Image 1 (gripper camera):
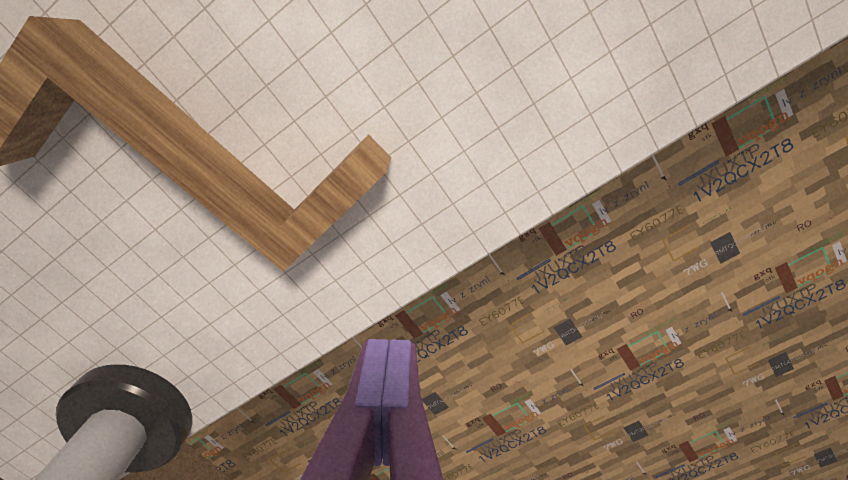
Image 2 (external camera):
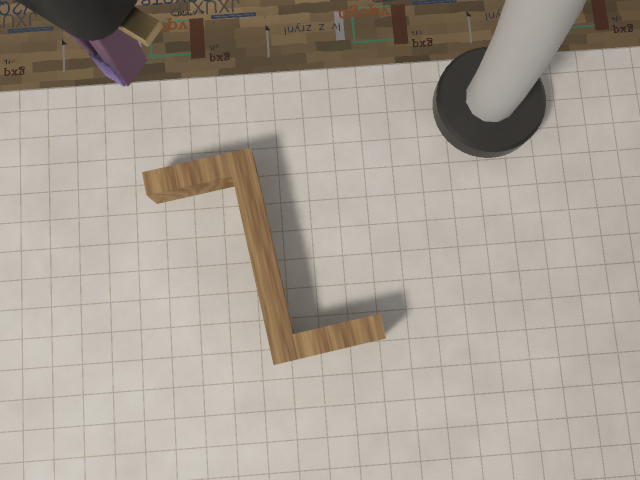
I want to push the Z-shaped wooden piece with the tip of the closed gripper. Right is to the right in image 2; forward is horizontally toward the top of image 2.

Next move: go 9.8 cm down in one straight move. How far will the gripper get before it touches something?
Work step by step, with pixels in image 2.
Path of the gripper's tip: (125, 65) to (163, 118)
Height above the table: 13.6 cm to 3.8 cm
Nothing is in the way.
Answer: All the way
